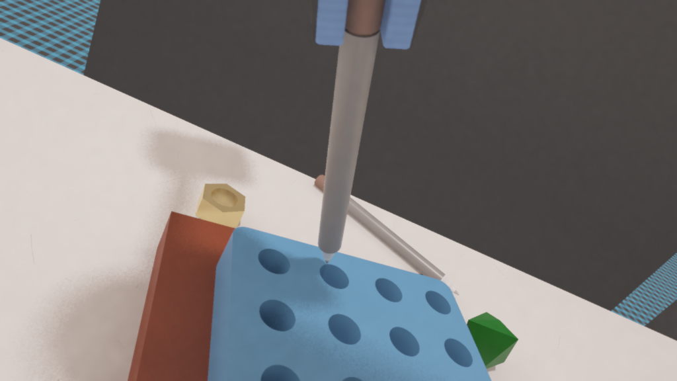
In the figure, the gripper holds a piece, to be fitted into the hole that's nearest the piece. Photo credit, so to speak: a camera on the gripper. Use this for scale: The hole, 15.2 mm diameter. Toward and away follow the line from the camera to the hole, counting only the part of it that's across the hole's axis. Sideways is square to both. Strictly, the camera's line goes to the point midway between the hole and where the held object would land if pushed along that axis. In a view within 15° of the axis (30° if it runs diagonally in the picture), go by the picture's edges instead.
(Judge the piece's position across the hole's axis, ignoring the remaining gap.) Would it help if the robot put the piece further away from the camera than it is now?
No

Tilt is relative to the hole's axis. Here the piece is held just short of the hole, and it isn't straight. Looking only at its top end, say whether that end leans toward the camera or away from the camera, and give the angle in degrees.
Toward the camera, 25.0°

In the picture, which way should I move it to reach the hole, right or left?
right

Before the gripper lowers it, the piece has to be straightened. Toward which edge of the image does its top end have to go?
Right

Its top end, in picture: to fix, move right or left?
right
